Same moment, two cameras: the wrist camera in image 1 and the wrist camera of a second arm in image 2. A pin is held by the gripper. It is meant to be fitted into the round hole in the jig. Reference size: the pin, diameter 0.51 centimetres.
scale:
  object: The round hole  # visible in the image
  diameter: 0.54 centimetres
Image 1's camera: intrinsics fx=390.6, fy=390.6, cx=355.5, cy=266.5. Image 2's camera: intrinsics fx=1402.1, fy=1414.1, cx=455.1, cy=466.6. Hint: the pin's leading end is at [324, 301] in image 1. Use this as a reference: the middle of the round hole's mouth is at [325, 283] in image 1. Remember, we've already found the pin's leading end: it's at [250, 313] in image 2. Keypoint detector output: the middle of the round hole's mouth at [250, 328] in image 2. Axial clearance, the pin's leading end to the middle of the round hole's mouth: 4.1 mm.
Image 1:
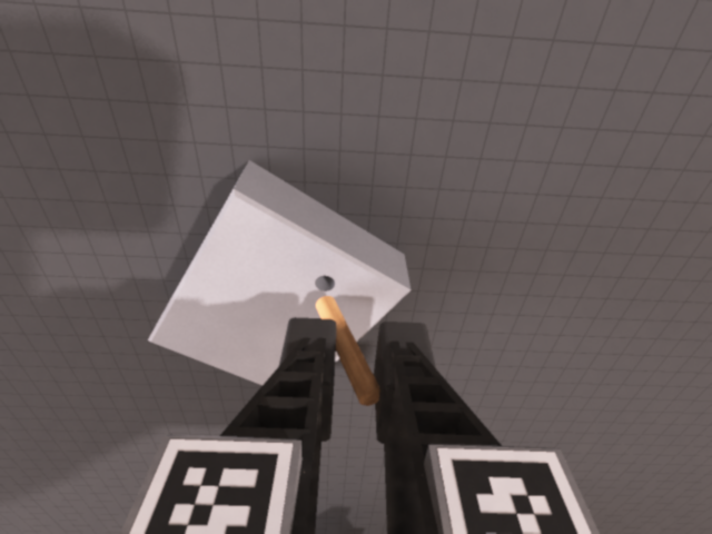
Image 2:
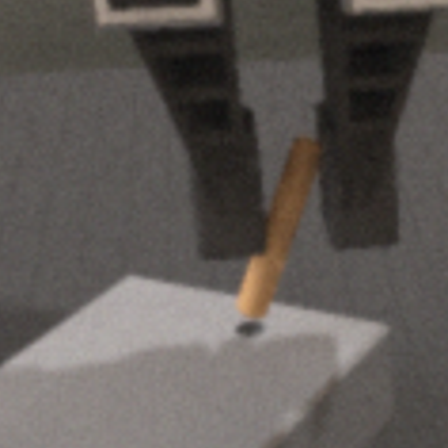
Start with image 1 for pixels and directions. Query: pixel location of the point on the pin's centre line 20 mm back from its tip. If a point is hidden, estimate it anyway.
[353, 360]

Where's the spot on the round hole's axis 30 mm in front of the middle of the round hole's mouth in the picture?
[316, 378]

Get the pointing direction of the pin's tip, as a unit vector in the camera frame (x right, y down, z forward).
[-0.38, -0.60, 0.71]

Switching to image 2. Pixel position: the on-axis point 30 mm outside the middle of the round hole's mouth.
[235, 153]

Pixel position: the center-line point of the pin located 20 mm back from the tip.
[288, 203]

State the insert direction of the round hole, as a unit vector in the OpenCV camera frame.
[0.00, 0.84, 0.54]

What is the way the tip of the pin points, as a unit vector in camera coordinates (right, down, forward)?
[-0.37, 0.80, 0.47]

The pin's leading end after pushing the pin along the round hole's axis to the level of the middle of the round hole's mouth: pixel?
[252, 335]

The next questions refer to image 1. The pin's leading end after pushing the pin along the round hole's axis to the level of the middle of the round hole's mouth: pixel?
[325, 291]

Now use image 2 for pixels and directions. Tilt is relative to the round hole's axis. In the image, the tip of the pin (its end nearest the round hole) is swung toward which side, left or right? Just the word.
left

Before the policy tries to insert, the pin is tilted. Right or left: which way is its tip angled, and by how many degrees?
Left, 22 degrees

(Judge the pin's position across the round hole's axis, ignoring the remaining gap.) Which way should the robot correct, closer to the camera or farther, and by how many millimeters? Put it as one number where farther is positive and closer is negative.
+2.7 mm

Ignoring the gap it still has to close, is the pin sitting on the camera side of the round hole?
Yes
